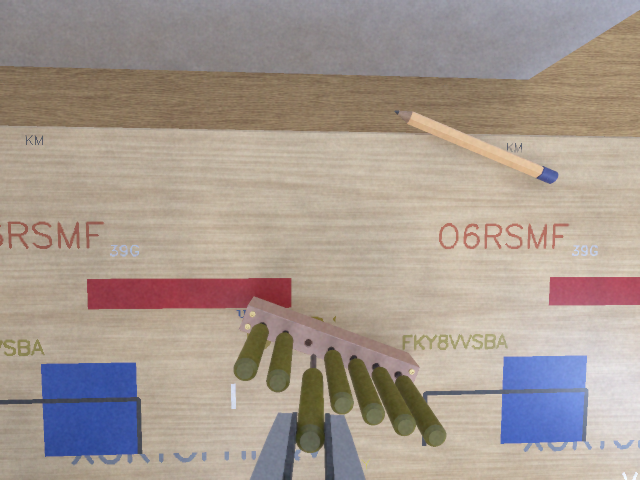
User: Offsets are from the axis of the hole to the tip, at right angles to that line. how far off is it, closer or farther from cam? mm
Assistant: farther, 4.7 mm
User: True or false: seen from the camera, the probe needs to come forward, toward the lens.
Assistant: True
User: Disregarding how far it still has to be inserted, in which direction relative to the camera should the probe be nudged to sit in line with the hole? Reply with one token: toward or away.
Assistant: toward
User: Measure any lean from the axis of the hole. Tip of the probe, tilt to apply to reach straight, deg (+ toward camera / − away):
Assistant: 2°
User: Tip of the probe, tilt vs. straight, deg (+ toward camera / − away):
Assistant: -2°
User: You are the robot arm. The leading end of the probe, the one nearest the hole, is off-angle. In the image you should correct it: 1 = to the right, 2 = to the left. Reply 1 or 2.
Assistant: 2
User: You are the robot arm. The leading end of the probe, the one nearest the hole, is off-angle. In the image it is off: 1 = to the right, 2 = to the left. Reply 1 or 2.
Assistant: 1
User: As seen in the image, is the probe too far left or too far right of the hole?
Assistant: Too far right
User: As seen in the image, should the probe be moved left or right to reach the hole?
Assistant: Left
